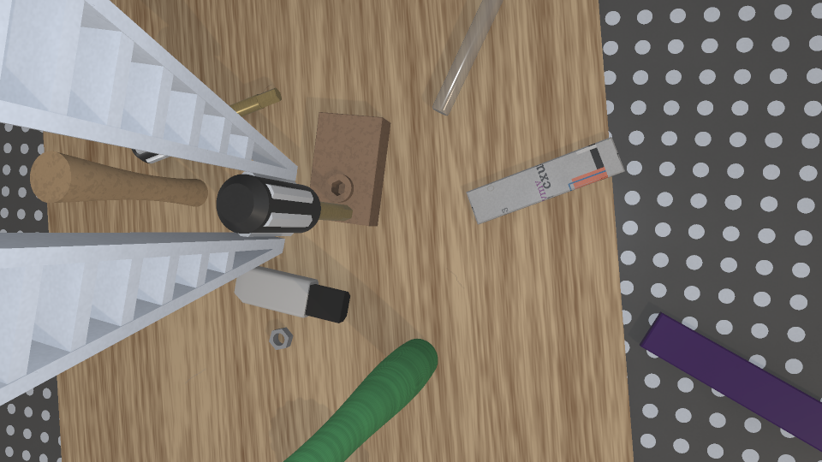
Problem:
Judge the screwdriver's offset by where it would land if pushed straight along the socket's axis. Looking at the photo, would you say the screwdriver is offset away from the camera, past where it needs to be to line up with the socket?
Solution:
No
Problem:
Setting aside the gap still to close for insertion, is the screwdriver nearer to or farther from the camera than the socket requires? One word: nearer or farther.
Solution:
nearer
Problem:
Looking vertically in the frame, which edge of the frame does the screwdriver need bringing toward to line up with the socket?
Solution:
The top edge
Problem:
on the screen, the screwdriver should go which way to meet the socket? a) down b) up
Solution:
b
